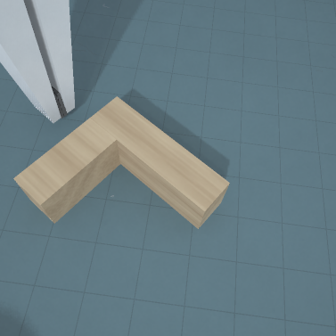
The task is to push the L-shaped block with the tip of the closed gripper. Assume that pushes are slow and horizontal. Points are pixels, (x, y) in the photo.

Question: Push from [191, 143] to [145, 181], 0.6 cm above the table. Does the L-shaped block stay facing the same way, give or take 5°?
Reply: No.
